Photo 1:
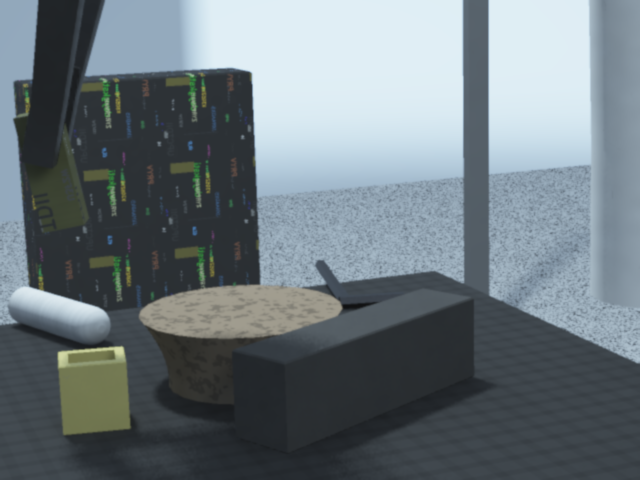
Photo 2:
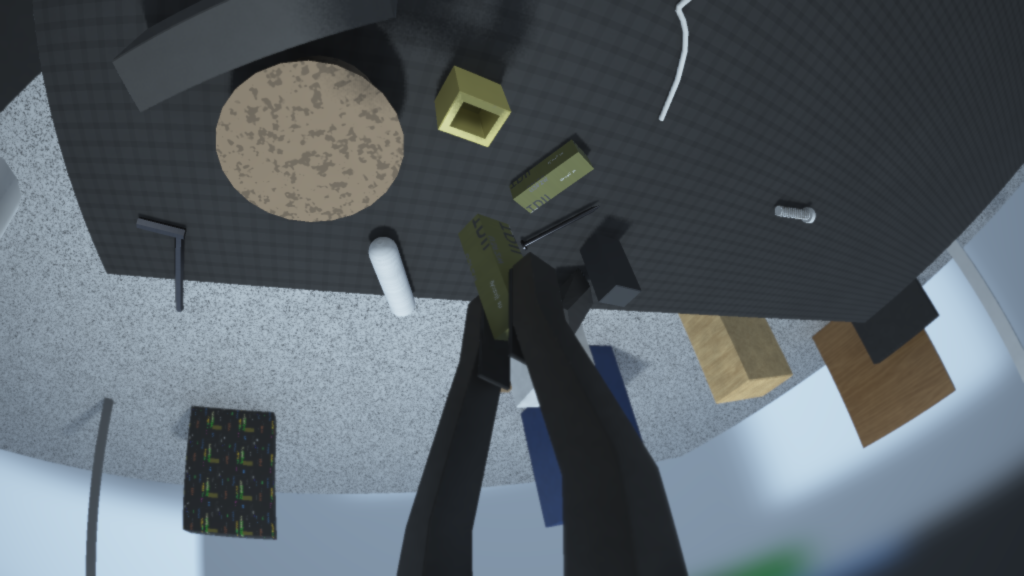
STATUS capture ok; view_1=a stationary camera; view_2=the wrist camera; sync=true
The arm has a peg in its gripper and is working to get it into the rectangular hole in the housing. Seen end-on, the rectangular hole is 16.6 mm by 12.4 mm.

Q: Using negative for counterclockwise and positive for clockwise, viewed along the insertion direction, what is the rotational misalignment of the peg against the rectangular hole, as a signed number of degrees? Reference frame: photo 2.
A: +11°
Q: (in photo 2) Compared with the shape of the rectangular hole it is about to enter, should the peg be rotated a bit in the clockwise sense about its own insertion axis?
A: No
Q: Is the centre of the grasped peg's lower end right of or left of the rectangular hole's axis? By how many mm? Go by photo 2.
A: Left, 5.5 mm
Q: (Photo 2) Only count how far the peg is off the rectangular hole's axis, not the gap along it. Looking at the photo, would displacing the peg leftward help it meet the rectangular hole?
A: No
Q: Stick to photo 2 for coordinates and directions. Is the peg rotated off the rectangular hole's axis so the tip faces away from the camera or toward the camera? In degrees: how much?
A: Toward, 7°
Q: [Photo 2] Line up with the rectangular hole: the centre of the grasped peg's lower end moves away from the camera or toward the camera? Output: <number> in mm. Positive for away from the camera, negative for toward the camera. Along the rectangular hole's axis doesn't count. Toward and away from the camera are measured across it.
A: -16.3
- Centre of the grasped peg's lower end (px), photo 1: (65, 225)
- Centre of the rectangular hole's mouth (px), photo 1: (91, 356)
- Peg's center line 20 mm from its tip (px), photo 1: (52, 172)
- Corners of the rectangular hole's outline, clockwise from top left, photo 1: (67, 353), (114, 349), (115, 359), (68, 363)
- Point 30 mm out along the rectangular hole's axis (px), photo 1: (86, 274)
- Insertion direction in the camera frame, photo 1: [0.03, 0.98, 0.21]
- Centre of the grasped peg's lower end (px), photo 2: (483, 229)
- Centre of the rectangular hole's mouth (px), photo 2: (474, 120)
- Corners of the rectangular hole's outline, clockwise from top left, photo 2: (463, 101), (500, 115), (485, 139), (449, 126)
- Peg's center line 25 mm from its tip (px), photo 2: (506, 286)
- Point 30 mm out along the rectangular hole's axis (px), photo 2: (485, 164)
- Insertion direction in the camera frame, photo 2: [-0.19, -0.79, 0.58]
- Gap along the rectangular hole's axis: 45.0 mm
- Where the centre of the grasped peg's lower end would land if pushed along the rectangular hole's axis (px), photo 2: (468, 154)
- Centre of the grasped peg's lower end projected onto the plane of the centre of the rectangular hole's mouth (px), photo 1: (74, 345)
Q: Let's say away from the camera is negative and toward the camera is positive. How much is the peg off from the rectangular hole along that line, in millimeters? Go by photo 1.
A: -16.1 mm
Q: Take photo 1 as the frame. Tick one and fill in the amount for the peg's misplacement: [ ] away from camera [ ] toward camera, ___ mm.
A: Away from camera, 16.1 mm
